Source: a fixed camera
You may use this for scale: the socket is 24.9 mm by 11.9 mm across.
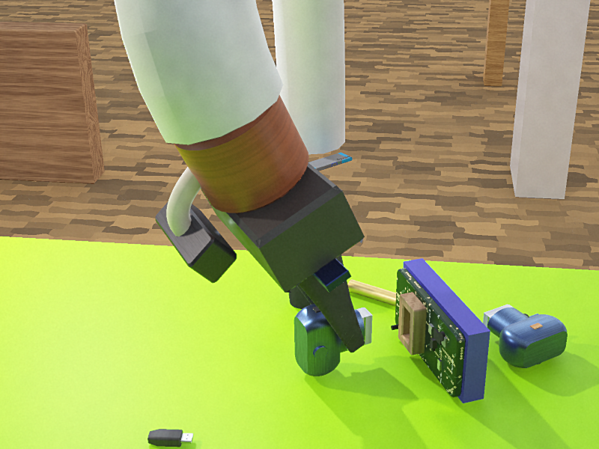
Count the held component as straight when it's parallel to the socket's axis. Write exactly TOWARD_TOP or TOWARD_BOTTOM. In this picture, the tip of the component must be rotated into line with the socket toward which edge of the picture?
TOWARD_BOTTOM
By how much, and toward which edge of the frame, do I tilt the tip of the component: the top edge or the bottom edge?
5° toward the bottom edge
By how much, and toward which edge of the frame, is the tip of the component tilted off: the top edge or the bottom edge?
5° toward the top edge
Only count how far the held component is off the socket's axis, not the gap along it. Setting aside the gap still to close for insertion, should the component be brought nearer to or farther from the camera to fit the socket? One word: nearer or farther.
nearer
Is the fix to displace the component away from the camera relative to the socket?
No
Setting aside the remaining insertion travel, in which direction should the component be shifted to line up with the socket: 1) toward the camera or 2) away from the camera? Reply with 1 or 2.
1
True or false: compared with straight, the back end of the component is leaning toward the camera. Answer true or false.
true
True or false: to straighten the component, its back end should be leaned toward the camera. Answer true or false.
false
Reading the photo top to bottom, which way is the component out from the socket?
Toward the top
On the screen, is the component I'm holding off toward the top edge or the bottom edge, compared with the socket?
top
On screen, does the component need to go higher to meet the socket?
No
